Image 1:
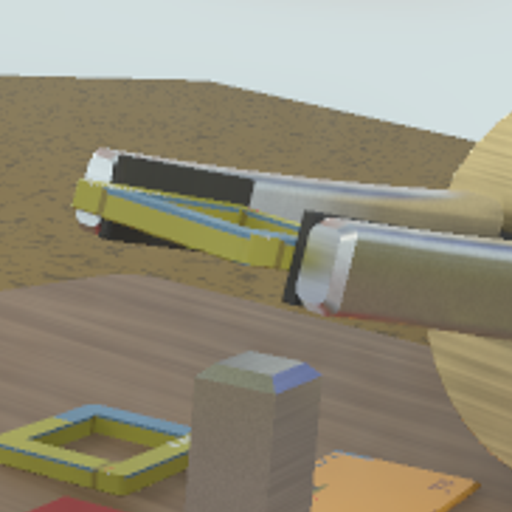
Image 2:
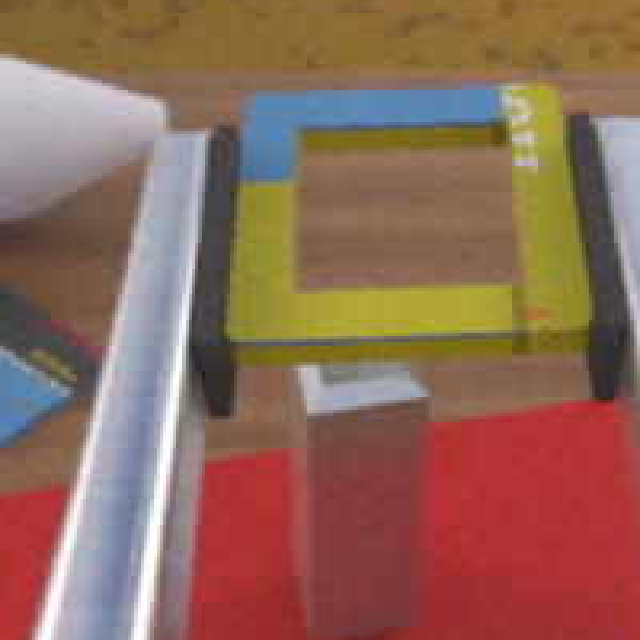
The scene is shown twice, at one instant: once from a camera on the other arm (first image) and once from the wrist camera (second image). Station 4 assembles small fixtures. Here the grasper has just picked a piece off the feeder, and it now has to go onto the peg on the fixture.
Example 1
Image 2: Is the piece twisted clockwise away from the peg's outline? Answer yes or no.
Yes

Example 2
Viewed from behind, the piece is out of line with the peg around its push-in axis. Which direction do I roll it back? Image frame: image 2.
Counterclockwise

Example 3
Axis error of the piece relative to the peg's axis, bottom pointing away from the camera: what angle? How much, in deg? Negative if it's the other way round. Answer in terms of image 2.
11

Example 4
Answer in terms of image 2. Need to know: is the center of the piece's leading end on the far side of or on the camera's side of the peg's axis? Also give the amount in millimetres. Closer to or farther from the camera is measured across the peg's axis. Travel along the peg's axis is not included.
1.7 mm to the far side

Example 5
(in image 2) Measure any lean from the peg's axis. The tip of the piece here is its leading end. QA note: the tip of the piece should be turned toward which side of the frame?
Left

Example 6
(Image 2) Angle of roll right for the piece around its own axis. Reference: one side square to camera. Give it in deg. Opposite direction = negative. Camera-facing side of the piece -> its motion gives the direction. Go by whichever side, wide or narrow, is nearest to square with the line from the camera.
0

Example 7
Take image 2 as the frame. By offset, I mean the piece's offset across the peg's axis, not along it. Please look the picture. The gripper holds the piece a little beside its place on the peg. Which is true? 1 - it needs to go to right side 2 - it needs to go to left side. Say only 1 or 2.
2
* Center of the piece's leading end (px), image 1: [236, 245]
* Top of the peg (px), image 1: [260, 362]
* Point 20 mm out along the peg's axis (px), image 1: [271, 226]
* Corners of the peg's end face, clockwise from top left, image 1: [214, 363], [249, 350], [305, 362], [271, 375]
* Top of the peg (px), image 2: [357, 351]
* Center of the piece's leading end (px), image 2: [407, 228]
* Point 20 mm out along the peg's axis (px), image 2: [359, 208]
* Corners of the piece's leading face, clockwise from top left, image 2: [251, 121], [553, 111], [591, 354], [230, 369]
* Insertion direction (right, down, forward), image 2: [-0.06, 0.82, 0.56]
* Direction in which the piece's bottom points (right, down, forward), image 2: [-0.01, 0.71, 0.71]
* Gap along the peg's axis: 16.4 mm
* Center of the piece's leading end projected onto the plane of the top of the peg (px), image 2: [402, 342]
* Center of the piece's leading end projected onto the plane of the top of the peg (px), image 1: [227, 356]
